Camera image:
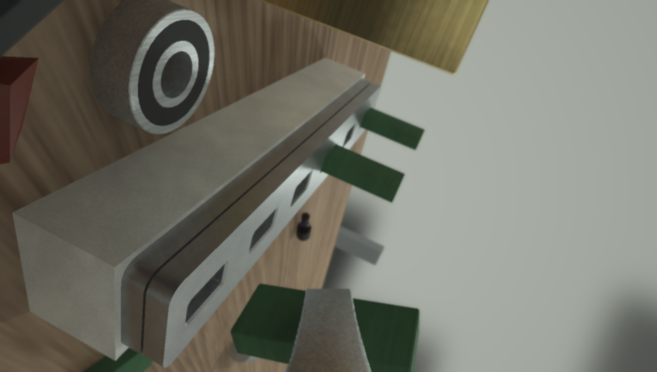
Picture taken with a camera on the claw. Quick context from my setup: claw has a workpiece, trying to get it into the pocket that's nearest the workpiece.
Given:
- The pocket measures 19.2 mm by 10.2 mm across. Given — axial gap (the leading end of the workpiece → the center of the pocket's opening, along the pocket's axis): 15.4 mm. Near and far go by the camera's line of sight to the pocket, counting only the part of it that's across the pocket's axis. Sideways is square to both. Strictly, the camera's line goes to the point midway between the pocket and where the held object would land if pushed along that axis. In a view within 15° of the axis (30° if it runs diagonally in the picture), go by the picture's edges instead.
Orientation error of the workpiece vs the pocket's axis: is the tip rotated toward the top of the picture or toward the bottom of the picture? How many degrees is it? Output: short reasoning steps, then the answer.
Tip at (248, 316)
30 mm back along its center line: (350, 335)
If it were straight, that would be at (344, 366)
The difference has a component of 29.7 px toward the top of the picture
At about 3.96 px/mm, that's 29.7 / 3.96 = 7.5 mm
Its back end leans asin(7.5 / 30) = 14° that way, so its tip points toward the bottom of the picture
Answer: down, 14°
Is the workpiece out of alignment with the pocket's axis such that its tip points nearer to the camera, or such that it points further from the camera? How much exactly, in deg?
further, 16°
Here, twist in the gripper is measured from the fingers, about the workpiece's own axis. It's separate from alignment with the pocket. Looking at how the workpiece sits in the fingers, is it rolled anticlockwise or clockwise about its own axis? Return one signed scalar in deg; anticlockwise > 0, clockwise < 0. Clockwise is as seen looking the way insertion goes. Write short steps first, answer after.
Across its tip, its midline runs from (233, 341) to (261, 294)
Square in the fingers, that would run from (232, 333) to (262, 301)
So it's rolled about 18° anticlockwise
Answer: 18
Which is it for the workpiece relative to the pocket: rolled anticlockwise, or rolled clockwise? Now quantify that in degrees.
anticlockwise, 4°
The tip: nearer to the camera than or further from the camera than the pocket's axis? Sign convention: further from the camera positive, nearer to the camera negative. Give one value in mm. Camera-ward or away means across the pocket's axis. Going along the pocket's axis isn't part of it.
-5.0
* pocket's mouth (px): (207, 292)
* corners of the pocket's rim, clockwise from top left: (227, 261), (223, 283), (186, 326), (189, 303)
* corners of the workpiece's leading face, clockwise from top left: (258, 283), (263, 304), (236, 352), (230, 331)
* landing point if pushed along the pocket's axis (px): (202, 292)
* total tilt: 21°
